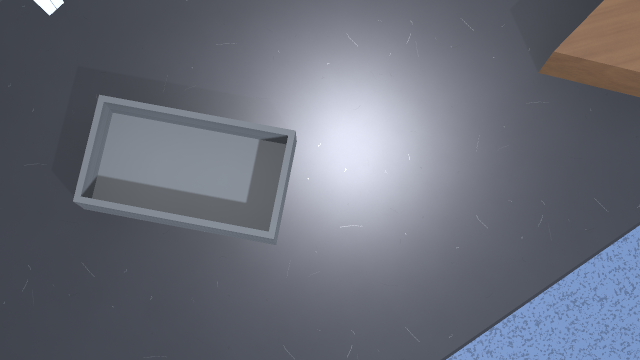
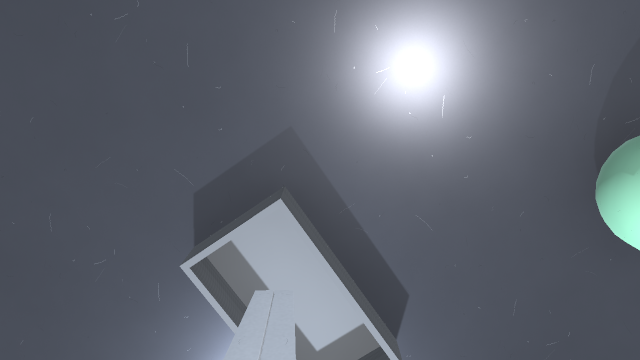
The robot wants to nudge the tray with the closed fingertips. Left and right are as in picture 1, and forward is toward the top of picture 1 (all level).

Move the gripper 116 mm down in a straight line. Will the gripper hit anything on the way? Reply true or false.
false
